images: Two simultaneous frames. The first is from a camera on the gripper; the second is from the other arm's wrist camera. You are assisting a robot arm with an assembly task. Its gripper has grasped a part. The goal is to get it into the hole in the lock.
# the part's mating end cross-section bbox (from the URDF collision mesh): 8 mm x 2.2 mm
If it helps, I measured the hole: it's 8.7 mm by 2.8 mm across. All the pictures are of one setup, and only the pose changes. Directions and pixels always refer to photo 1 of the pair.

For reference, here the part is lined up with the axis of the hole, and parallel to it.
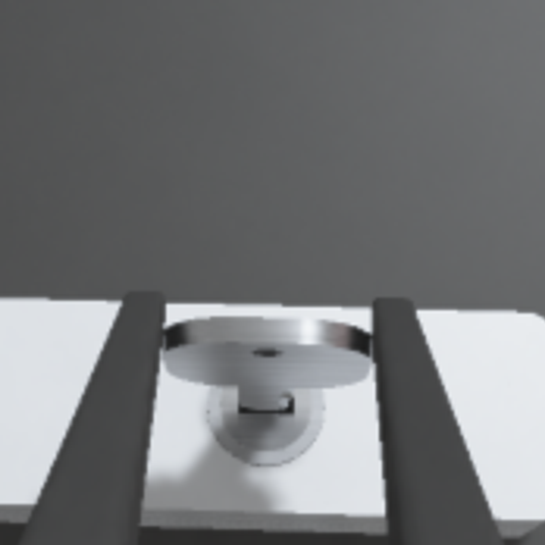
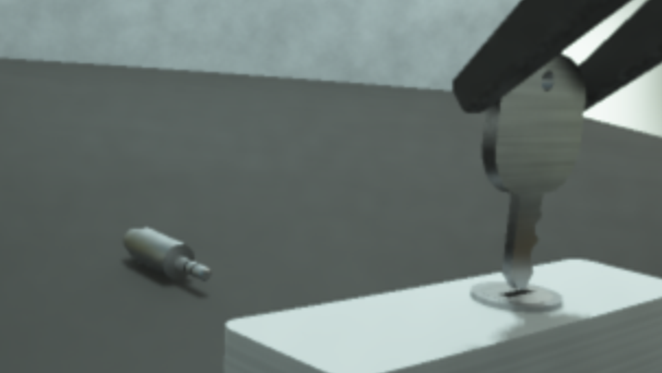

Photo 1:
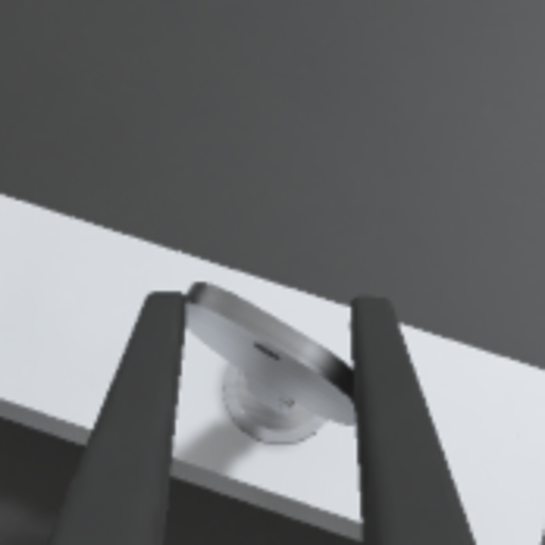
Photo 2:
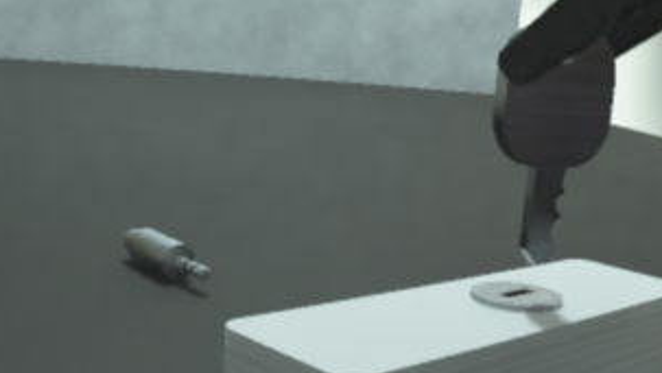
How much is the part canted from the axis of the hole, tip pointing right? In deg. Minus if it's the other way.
0
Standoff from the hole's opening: 6.8 mm

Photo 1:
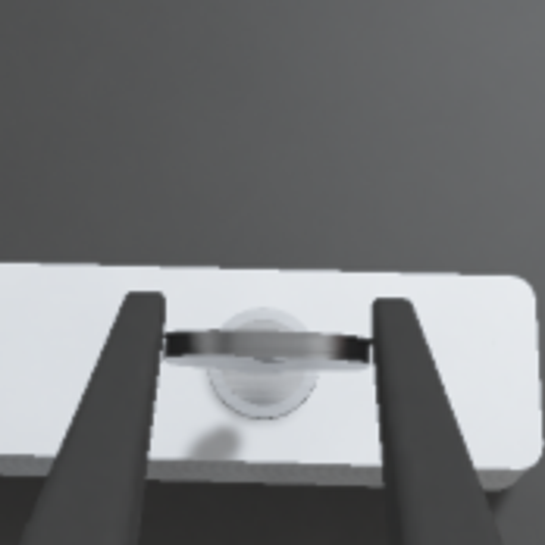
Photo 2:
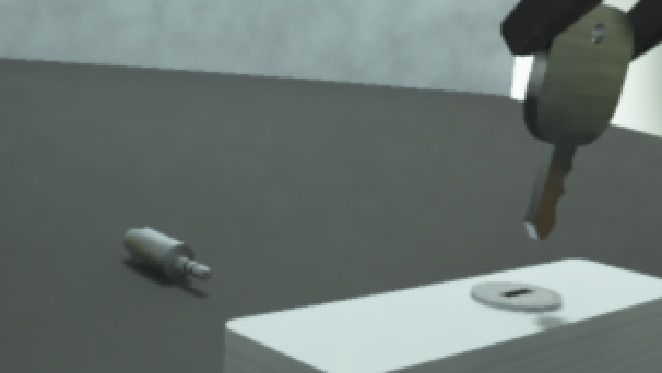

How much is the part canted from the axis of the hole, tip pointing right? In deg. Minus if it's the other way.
-1
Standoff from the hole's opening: 11.7 mm

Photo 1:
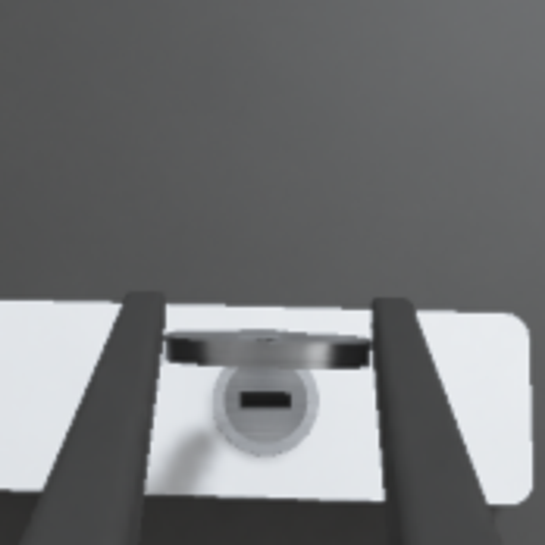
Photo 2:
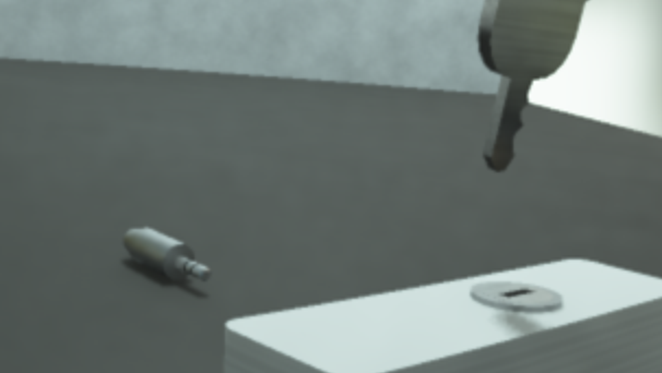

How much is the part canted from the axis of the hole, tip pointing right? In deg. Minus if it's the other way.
0
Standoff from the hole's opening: 22.7 mm
